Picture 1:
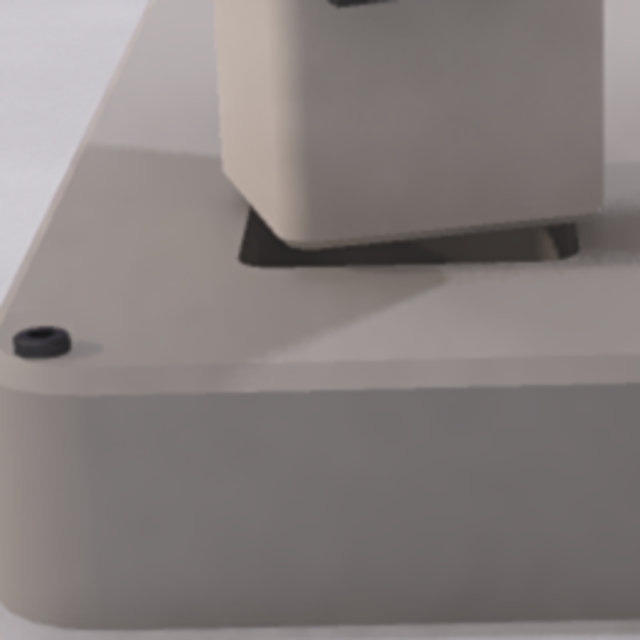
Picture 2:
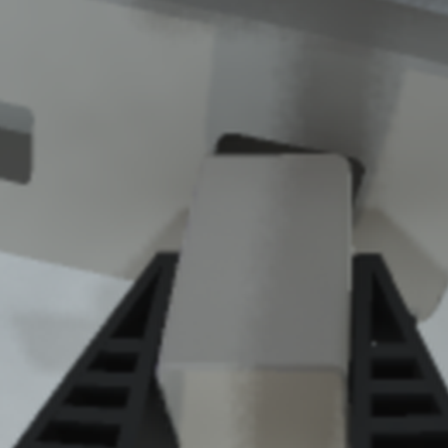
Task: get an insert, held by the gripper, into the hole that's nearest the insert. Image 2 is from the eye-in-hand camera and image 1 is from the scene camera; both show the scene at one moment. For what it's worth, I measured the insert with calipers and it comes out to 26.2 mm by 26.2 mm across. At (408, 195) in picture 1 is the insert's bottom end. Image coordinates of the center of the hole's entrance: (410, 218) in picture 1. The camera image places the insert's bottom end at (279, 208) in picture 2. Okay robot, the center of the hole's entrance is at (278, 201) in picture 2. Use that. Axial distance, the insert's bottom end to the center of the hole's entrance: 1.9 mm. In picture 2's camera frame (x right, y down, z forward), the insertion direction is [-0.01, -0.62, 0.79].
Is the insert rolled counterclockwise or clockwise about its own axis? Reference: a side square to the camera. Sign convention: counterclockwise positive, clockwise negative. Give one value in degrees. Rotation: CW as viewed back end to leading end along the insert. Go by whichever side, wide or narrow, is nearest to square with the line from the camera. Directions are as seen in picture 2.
8.6
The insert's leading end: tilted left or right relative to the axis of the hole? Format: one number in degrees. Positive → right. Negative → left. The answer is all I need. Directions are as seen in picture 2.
0.0
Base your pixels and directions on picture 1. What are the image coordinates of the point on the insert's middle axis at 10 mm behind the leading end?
(404, 73)
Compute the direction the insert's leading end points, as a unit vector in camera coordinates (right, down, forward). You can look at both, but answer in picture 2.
[-0.01, -0.62, 0.79]
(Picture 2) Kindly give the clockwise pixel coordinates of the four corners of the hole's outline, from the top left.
(219, 129), (369, 161), (332, 264), (197, 237)
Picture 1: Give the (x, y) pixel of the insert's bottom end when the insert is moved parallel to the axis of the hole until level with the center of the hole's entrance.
(408, 219)
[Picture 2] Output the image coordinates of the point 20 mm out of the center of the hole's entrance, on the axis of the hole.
(270, 280)
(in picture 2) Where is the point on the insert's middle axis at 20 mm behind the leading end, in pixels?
(270, 289)
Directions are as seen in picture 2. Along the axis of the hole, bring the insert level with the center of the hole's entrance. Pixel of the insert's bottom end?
(279, 201)
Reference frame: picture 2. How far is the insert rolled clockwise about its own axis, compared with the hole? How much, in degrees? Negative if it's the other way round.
-15.8
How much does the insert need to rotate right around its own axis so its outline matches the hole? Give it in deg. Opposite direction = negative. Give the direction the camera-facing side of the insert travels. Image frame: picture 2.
15.8
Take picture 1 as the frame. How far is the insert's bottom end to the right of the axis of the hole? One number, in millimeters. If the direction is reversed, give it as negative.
-0.1
